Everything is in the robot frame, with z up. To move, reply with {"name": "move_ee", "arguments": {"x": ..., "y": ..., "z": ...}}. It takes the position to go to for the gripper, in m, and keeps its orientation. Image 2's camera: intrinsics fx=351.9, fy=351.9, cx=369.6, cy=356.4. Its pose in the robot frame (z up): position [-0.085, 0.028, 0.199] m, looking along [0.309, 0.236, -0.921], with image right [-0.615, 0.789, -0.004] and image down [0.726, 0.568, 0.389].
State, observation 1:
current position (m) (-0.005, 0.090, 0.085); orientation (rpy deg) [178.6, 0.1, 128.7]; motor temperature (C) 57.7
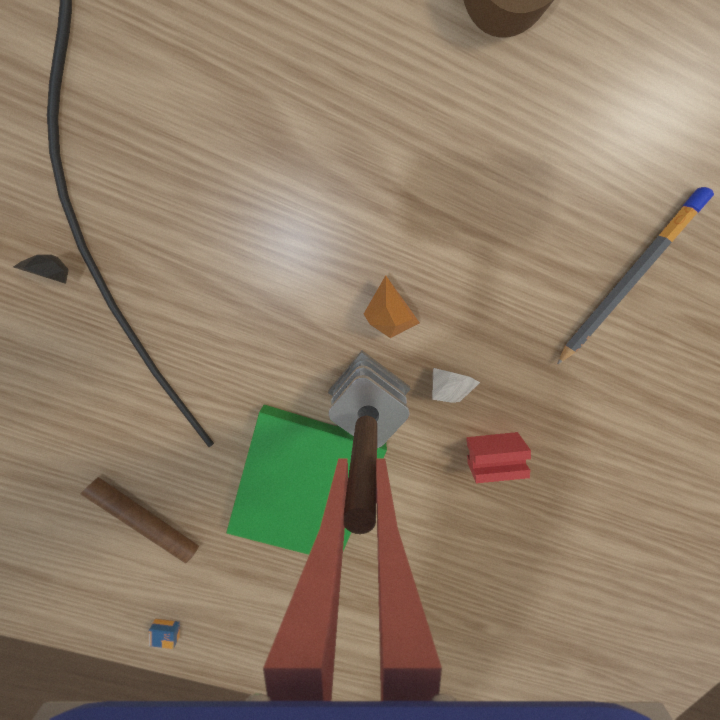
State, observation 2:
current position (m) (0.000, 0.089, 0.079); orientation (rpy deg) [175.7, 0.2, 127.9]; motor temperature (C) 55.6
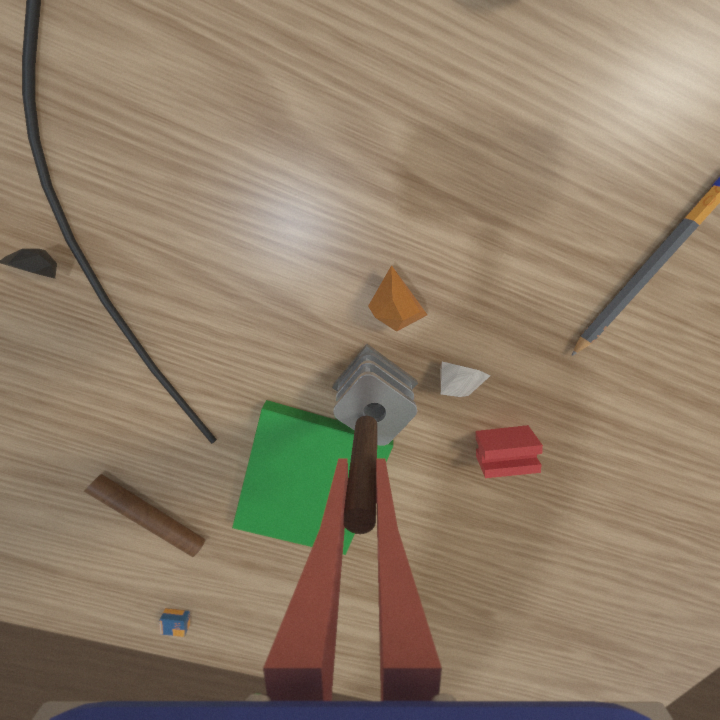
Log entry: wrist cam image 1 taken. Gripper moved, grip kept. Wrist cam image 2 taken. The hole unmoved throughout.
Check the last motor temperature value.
55.6 C

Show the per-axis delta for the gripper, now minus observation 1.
(0.005, -0.001, -0.006)

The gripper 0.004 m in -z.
{"name": "move_ee", "arguments": {"x": 0.000, "y": 0.089, "z": 0.075}}
